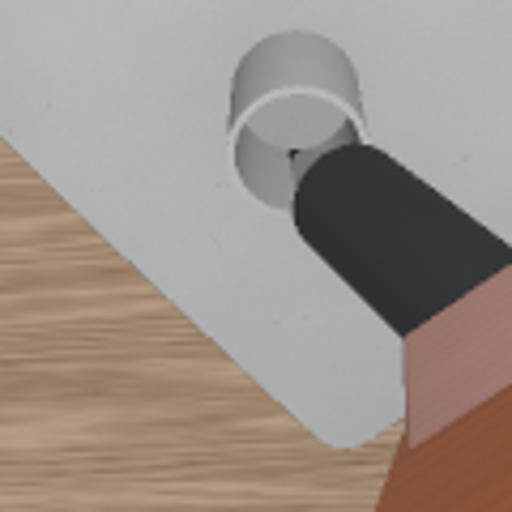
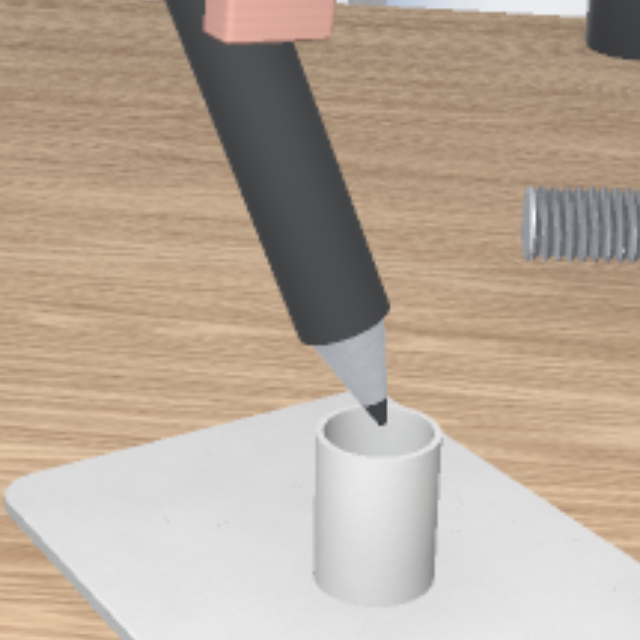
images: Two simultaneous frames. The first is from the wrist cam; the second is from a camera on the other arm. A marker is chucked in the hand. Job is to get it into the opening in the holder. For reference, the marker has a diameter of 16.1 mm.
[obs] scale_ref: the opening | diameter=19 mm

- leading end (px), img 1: (293, 153)
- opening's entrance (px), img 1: (298, 154)
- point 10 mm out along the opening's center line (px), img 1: (299, 180)
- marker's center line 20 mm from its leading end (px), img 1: (349, 201)
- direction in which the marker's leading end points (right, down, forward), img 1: [-0.51, -0.50, 0.70]
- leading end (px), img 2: (383, 423)
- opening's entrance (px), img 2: (379, 431)
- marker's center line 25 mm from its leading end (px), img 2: (333, 293)
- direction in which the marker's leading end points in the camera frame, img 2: [0.33, 0.87, 0.38]
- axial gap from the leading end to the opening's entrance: 2.1 mm
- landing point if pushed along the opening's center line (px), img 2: (382, 434)
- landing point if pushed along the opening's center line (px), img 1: (293, 148)
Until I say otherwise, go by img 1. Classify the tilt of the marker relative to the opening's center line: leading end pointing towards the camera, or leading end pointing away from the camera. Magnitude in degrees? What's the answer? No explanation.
1 degree away
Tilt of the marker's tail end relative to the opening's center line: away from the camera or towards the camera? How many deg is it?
1 degree towards
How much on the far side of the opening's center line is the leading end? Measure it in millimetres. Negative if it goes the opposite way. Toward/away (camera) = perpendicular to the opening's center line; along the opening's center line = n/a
-1.0
